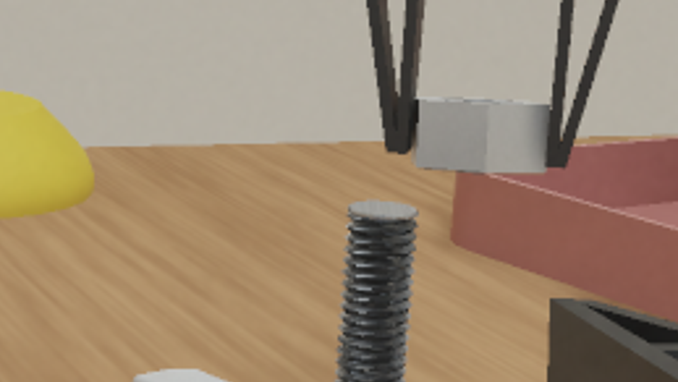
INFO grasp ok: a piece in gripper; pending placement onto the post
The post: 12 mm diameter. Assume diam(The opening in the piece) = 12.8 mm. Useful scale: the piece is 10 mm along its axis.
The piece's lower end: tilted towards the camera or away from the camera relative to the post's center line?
Towards

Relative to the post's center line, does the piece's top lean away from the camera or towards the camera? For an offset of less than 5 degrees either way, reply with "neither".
Away

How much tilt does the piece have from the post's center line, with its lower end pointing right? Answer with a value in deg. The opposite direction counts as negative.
2

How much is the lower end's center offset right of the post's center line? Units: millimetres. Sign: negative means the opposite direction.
14

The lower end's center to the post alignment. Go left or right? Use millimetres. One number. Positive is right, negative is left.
-14

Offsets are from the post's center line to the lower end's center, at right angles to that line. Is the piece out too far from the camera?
No

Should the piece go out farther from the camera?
Yes
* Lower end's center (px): [476, 168]
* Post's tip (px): [383, 207]
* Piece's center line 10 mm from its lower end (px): [480, 102]
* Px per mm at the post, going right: 6.2
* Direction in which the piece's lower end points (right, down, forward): [-0.04, 0.99, 0.14]
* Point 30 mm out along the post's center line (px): [397, 23]
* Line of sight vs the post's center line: 78 degrees
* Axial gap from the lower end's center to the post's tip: 11 mm
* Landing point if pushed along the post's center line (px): [470, 240]
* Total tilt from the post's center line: 7 degrees
